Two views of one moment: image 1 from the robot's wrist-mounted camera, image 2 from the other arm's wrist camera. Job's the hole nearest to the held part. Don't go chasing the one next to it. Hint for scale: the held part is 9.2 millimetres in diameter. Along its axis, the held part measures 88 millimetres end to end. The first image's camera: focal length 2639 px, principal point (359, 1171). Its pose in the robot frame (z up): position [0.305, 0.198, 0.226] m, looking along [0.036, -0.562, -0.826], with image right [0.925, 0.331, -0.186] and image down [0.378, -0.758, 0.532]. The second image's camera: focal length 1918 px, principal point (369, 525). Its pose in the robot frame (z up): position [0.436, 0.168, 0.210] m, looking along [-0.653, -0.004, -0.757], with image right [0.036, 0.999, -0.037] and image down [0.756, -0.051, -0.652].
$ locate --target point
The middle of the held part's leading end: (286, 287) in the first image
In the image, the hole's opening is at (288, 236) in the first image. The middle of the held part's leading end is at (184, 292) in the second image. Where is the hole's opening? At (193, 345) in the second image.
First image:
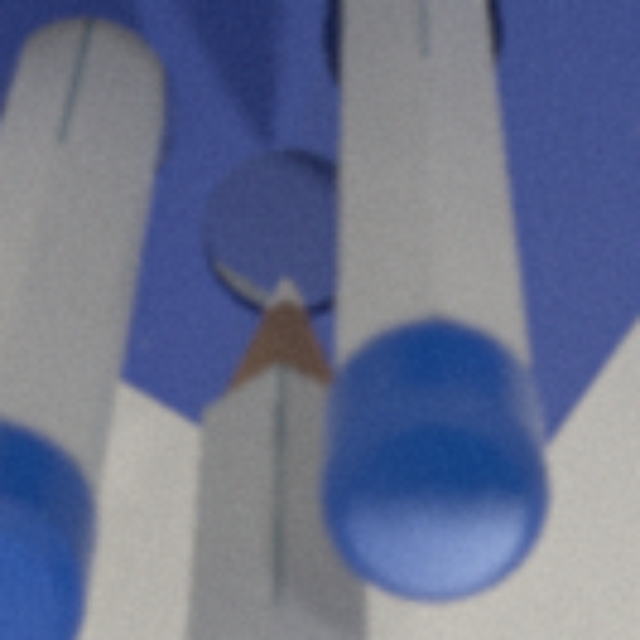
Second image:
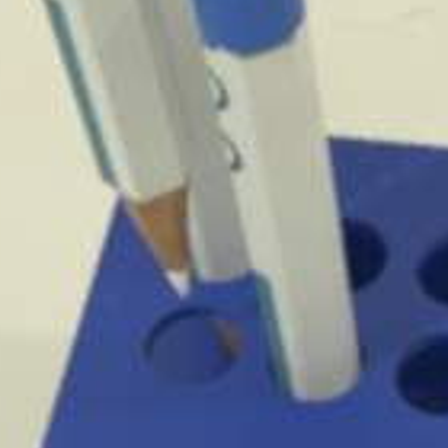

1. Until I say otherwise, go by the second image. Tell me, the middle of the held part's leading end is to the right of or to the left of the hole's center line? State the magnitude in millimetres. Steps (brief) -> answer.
Leading end at (184, 292), hole at (193, 345)
Gap along the axis ≈ 9.6 mm
Pushed straight in, it lands at (199, 343)
Its miss has a component of 6.1 px to the right
Scale that way ≈ 9.28 px/mm
Offset = 6.1 / 9.28 = 0.7 mm
Answer: 0.7 mm right
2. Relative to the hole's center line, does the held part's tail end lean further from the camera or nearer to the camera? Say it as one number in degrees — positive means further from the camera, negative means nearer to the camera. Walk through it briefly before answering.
If it were straight, the held part would be seen about 37° from end-on
It's seen about 36° from end-on
Its tail end leans 37 - 36 = 1° nearer to the camera, so its leading end points further from the camera
Answer: -1
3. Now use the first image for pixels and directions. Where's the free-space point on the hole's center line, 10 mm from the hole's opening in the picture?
(284, 301)
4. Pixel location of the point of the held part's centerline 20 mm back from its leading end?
(283, 438)
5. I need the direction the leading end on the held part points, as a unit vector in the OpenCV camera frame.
[-0.01, -0.64, 0.77]
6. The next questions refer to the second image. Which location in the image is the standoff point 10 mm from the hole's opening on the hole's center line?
(177, 291)
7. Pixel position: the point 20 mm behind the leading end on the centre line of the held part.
(150, 172)
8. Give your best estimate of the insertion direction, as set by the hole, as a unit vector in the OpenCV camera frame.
[0.08, 0.47, 0.88]
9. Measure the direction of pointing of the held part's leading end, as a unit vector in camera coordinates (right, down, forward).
[0.08, 0.46, 0.89]
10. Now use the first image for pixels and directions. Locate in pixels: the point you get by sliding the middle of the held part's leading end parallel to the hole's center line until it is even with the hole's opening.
(289, 225)
